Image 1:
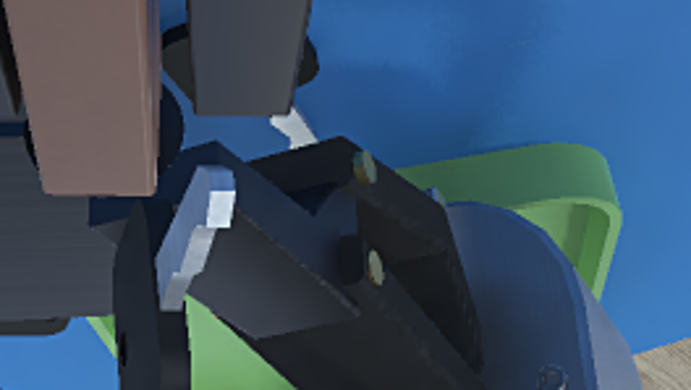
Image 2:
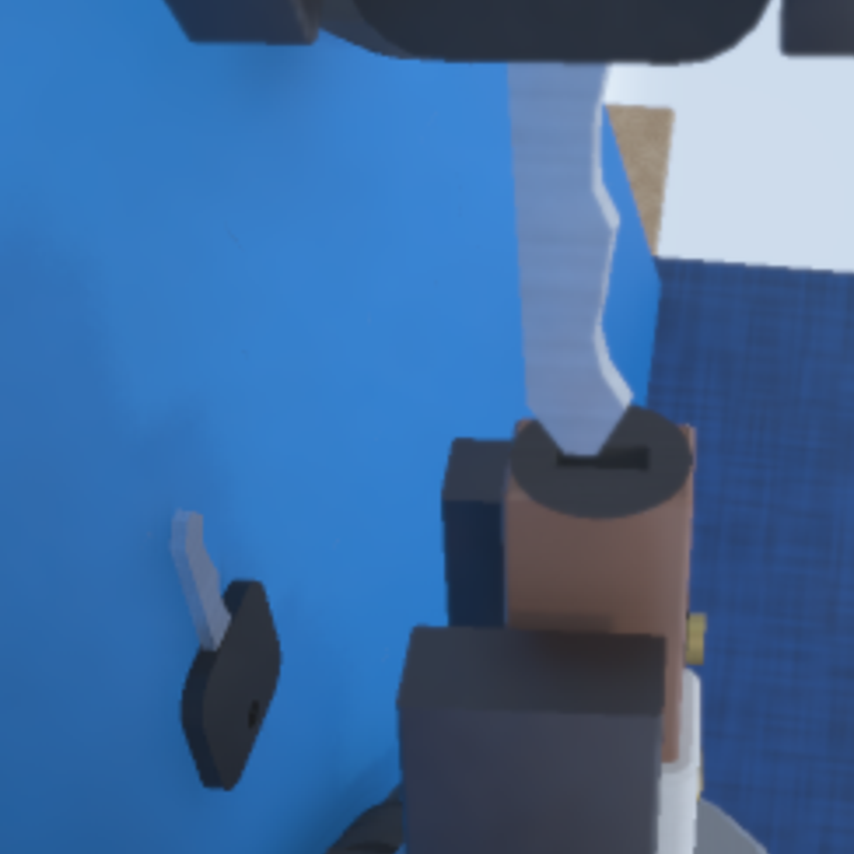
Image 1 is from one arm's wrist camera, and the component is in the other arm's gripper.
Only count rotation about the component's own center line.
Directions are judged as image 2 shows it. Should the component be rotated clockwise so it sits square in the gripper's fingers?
No
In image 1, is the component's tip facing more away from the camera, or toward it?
Toward
